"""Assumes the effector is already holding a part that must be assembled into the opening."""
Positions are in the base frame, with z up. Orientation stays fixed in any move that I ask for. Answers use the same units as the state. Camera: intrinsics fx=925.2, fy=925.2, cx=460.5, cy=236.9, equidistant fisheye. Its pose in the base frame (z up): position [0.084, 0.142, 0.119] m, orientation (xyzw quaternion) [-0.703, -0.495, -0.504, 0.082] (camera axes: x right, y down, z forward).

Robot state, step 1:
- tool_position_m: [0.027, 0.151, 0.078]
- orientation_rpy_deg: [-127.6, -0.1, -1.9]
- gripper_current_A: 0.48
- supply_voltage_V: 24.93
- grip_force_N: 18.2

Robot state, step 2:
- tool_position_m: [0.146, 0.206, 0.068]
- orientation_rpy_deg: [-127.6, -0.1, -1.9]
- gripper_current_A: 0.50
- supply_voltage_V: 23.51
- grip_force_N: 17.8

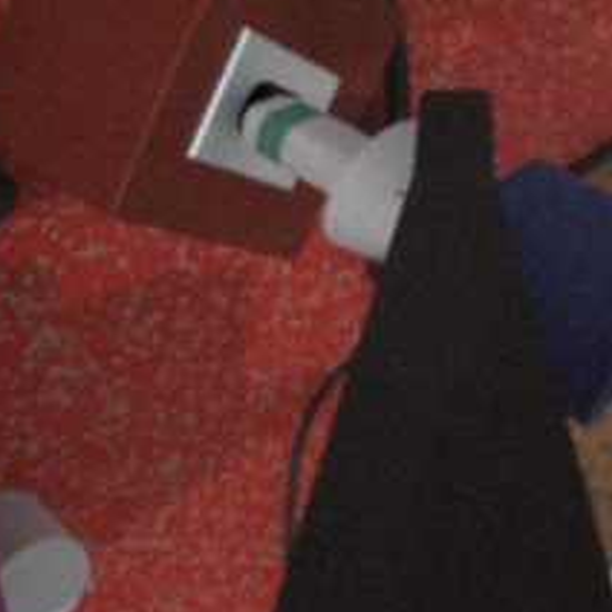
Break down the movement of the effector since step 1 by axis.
[0.119, 0.055, -0.010]
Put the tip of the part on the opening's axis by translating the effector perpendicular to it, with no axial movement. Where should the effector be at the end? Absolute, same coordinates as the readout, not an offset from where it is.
[0.147, 0.208, 0.068]
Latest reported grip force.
17.8 N
